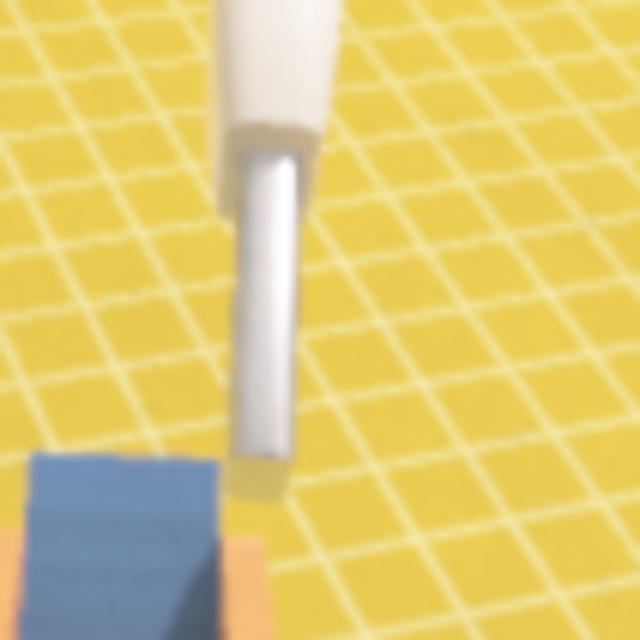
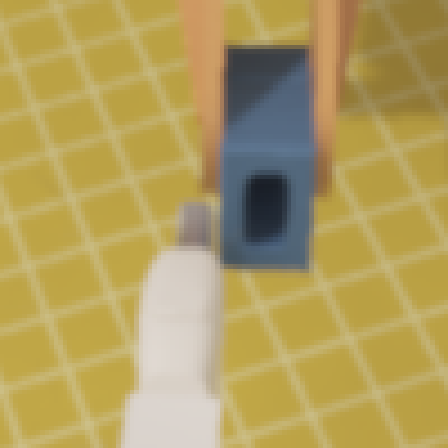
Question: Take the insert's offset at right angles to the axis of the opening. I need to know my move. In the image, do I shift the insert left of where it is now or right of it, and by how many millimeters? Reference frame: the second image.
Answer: Right of it, 8 mm

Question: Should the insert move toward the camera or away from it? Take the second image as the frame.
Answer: toward

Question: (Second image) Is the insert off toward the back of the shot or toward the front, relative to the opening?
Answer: Toward the back

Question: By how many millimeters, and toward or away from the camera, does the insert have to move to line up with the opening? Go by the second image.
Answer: 2 mm toward the camera.
